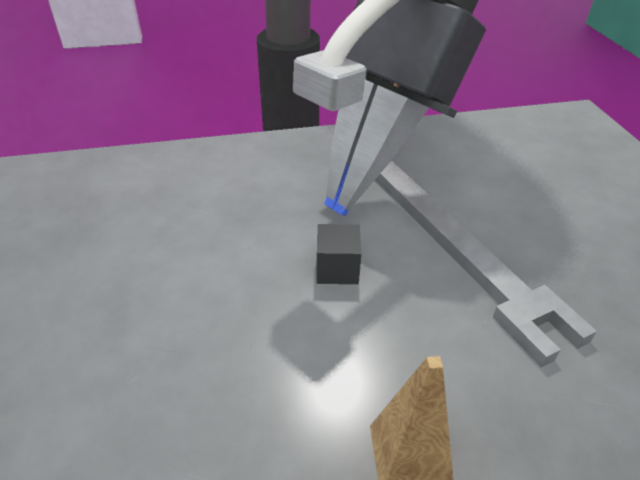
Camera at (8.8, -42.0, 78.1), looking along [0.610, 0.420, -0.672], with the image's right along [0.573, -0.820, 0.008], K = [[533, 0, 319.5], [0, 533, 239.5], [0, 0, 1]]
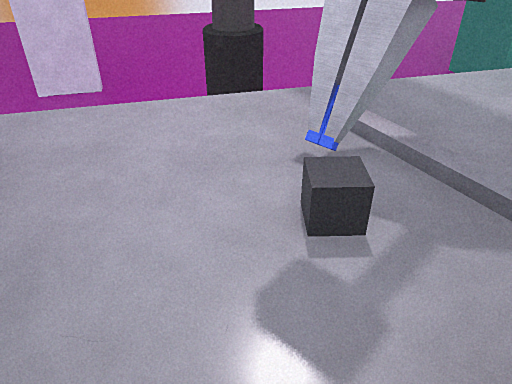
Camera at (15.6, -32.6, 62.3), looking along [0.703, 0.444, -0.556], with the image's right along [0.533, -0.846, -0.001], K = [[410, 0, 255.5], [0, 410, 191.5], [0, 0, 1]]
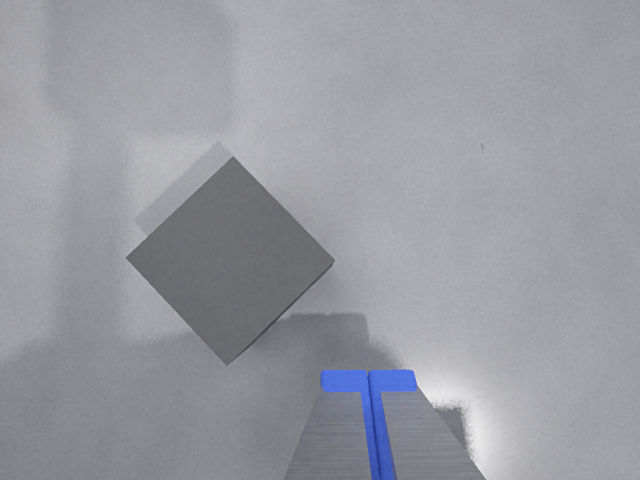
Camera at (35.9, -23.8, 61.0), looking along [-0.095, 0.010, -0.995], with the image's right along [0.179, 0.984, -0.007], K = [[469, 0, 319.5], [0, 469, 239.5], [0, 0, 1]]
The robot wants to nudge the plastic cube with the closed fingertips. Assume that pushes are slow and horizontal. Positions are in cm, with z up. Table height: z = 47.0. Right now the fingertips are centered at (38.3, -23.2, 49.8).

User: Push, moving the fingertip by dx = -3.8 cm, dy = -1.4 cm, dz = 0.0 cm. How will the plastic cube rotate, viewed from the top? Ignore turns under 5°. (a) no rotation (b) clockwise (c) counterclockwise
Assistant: c

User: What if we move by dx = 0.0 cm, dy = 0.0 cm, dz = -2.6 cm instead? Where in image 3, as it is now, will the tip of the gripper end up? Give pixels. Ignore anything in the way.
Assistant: (358, 363)

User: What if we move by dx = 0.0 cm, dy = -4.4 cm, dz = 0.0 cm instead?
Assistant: (179, 416)
